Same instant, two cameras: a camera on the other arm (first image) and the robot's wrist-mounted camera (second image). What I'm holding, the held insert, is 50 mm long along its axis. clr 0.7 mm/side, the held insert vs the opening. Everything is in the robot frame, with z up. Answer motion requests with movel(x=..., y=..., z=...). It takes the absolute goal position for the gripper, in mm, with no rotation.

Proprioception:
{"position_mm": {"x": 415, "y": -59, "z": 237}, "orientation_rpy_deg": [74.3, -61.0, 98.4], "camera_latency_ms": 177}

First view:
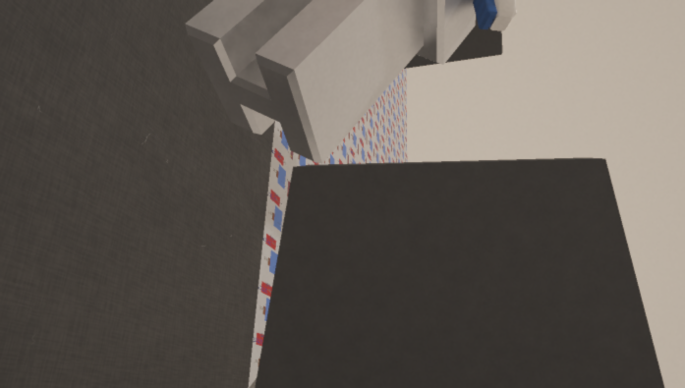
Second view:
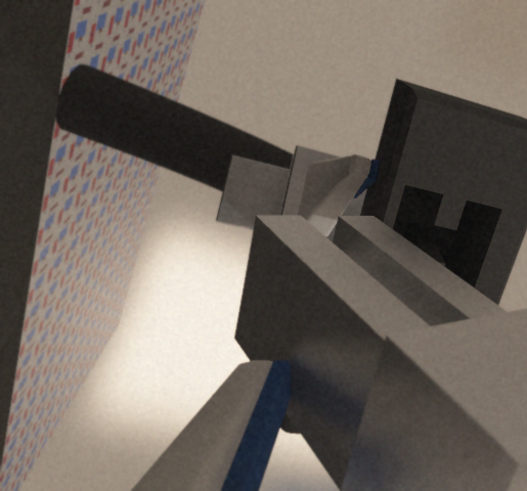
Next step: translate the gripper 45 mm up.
movel(x=415, y=-59, z=282)
